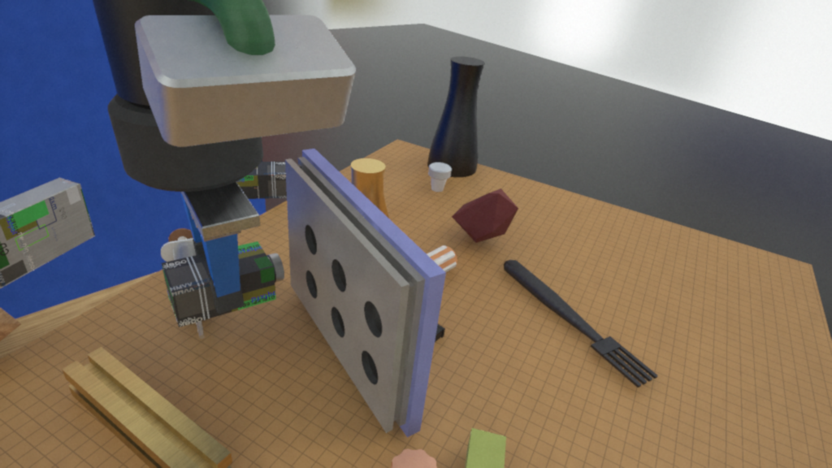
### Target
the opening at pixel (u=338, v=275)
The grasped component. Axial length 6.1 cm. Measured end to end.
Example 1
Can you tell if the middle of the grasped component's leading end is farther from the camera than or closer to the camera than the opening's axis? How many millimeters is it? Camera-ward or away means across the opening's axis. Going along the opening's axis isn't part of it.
54.4 mm farther
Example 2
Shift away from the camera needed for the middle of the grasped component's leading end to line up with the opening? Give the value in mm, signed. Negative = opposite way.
-54.4
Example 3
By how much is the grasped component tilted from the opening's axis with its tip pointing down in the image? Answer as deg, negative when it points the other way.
0
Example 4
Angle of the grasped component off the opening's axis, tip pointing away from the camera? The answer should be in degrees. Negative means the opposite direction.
0
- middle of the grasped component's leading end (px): (279, 266)
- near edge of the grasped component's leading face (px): (283, 265)
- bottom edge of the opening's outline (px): (343, 292)
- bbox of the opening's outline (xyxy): [331, 259, 346, 292]
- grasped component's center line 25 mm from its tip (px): (237, 277)
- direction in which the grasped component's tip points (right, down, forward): [0.84, -0.22, 0.49]
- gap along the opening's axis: 14.8 mm
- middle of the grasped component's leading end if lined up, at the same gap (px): (312, 283)
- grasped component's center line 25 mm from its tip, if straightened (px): (237, 277)
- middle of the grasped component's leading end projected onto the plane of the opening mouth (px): (302, 260)
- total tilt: 0 degrees
